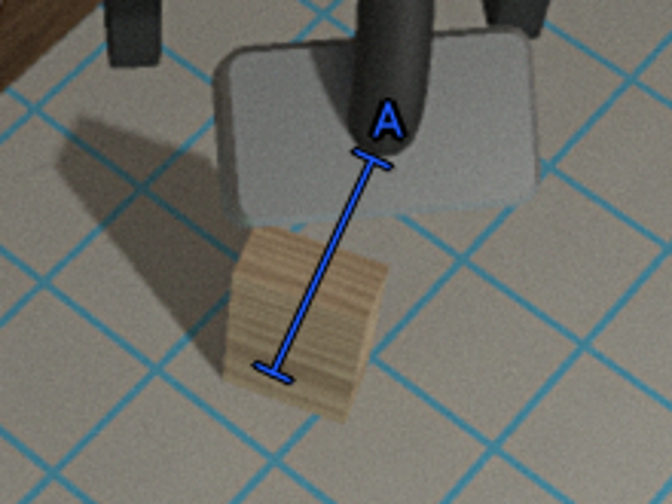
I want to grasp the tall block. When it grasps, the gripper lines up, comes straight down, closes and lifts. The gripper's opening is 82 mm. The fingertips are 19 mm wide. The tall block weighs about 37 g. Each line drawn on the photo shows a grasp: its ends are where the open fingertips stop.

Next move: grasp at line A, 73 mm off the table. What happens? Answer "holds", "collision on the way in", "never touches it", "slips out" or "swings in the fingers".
never touches it
